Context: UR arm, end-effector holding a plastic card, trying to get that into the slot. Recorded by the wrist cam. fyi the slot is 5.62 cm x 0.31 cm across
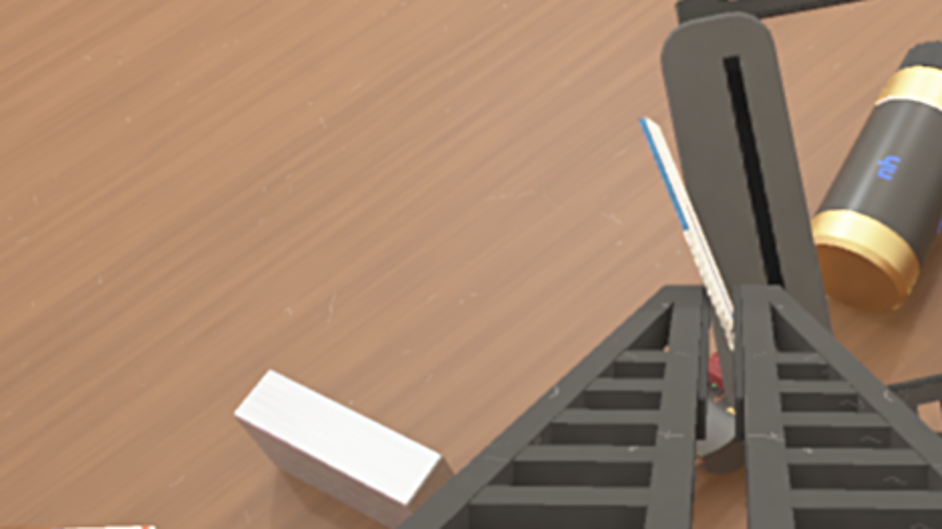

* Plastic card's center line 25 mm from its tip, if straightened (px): [705, 273]
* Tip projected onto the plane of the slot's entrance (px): [712, 264]

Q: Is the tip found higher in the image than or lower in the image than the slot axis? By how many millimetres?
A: 10.6 mm lower

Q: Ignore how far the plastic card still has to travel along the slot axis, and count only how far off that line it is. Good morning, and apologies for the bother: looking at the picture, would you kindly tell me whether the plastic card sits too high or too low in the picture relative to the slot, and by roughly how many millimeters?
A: Too low, by 10.6 mm

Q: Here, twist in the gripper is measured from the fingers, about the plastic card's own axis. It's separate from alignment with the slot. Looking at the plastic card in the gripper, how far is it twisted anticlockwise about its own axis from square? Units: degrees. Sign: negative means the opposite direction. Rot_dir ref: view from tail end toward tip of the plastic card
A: 23
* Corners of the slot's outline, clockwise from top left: [722, 58], [738, 54], [798, 355], [781, 359]

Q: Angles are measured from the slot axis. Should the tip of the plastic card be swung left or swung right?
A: It should be swung right.

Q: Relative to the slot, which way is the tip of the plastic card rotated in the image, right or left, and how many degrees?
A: Left, 4 degrees

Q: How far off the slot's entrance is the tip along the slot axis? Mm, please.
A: Hard to tell from nearly end-on: roughly 0 to 17 mm. A look from the side would settle it.
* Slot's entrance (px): [760, 206]

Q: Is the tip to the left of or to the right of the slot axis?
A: Left
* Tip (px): [712, 264]

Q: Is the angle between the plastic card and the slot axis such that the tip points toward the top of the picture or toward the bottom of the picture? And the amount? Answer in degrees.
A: 2° up

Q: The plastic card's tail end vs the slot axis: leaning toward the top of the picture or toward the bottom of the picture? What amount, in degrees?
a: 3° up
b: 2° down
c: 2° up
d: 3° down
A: b

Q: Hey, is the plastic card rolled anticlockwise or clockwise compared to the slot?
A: Anticlockwise
